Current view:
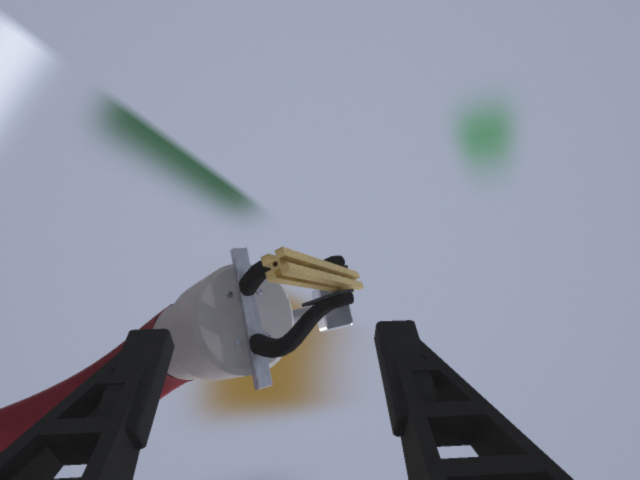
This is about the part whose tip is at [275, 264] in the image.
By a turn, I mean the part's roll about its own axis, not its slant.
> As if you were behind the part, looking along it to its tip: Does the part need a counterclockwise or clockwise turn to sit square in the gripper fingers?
Counterclockwise
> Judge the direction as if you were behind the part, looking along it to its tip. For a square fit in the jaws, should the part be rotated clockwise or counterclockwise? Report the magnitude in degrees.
Counterclockwise, 7.7°
